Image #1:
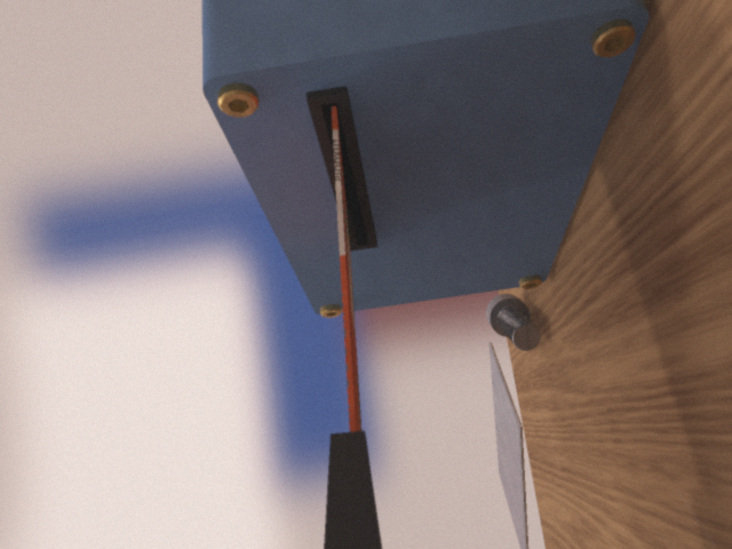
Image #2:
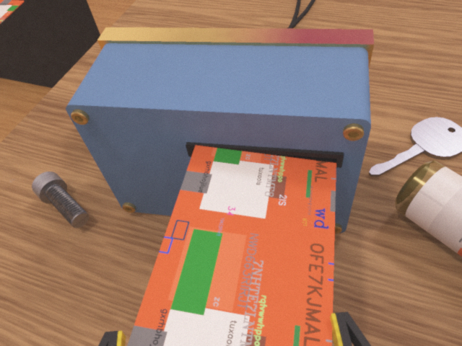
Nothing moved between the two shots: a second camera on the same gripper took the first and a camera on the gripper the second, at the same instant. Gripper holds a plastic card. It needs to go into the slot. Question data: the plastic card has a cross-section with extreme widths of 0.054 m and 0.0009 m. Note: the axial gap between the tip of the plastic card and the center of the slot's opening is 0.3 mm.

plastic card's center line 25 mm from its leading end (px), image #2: [254, 206]
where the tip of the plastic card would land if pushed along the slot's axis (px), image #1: [342, 186]
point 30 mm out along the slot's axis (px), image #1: [364, 316]

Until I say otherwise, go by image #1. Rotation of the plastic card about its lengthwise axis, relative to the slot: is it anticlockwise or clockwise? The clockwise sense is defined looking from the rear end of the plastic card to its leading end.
clockwise

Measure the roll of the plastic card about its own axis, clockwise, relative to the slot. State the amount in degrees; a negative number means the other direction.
5

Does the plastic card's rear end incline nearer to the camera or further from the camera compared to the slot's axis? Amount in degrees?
0°
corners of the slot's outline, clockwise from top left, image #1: [320, 105], [337, 102], [368, 244], [357, 246]

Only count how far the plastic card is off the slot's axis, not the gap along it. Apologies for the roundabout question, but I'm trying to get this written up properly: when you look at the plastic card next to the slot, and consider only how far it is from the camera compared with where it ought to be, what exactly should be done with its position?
Move it farther from the camera
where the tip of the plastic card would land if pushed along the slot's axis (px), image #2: [264, 153]
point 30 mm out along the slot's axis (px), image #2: [250, 222]
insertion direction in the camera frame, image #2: [0.18, -0.78, 0.59]
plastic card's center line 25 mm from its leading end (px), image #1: [348, 294]
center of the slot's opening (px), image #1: [349, 187]
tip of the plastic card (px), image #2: [264, 154]
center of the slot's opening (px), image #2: [261, 156]

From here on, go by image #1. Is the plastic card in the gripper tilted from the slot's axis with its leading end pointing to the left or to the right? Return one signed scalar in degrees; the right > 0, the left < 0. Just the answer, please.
3

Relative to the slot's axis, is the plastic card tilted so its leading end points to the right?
yes
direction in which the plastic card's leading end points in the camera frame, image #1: [-0.07, -0.91, 0.40]

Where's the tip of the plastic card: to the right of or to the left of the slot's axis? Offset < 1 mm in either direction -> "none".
left
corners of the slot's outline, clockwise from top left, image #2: [191, 148], [337, 158], [336, 163], [192, 153]
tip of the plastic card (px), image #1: [342, 187]

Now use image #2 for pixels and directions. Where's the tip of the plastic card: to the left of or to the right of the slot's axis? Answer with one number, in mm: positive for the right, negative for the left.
0.7

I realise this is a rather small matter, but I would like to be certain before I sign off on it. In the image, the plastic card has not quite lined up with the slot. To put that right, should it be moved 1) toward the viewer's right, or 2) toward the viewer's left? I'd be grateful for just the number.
2

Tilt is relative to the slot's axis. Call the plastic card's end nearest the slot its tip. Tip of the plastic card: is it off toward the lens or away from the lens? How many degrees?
Away from the lens, 3°

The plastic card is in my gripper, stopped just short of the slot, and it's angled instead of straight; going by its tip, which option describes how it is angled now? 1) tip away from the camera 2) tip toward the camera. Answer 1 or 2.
1
